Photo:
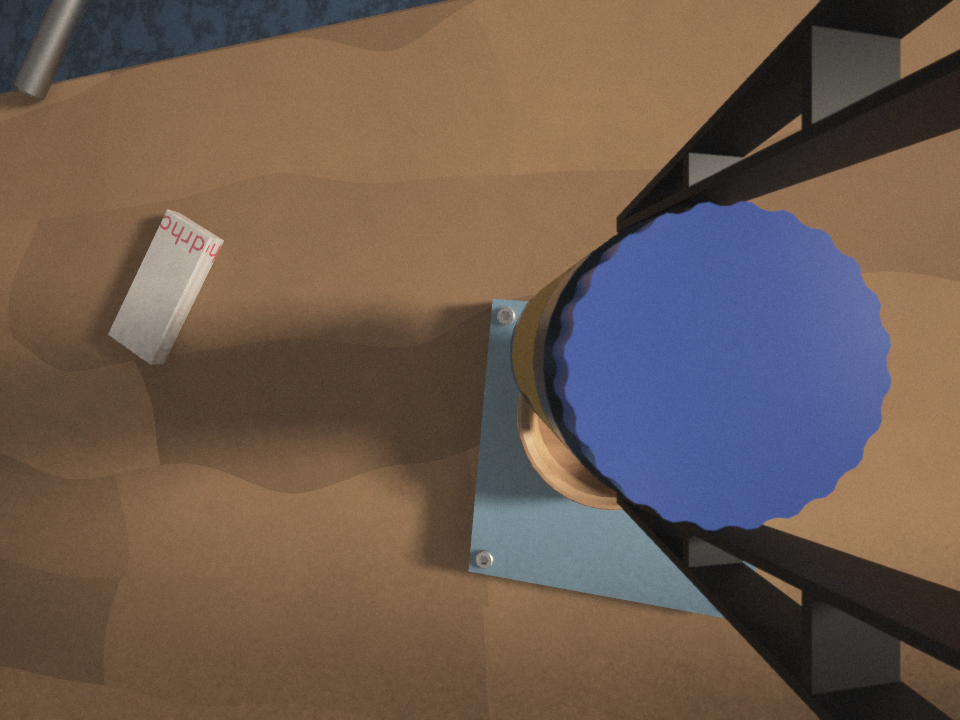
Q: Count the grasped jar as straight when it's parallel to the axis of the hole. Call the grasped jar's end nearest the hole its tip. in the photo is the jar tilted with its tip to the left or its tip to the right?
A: left
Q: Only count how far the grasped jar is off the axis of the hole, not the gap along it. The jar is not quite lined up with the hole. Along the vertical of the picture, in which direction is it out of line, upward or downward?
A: Upward
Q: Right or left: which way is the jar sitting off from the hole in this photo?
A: left
